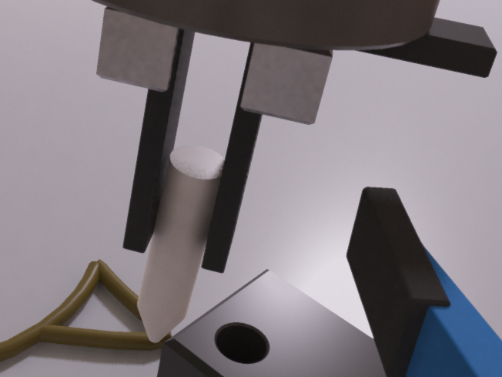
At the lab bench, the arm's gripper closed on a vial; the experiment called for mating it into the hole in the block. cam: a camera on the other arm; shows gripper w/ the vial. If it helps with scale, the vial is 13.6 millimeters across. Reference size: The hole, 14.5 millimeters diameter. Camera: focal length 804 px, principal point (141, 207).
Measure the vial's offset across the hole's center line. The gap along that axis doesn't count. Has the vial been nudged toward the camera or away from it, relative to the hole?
Toward it
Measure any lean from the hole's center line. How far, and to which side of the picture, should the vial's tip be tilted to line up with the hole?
3° to the right
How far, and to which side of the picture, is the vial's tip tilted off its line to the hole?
3° to the left
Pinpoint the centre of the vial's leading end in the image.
(154, 338)
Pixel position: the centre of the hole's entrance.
(241, 342)
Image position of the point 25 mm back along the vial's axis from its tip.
(170, 272)
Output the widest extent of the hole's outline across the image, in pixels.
52
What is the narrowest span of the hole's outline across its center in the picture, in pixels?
36
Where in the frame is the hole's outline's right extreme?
(267, 348)
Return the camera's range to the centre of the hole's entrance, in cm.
23.2 cm
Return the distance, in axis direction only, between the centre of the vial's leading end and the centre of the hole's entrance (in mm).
0.2
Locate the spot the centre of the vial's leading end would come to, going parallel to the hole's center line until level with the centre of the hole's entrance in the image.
(154, 338)
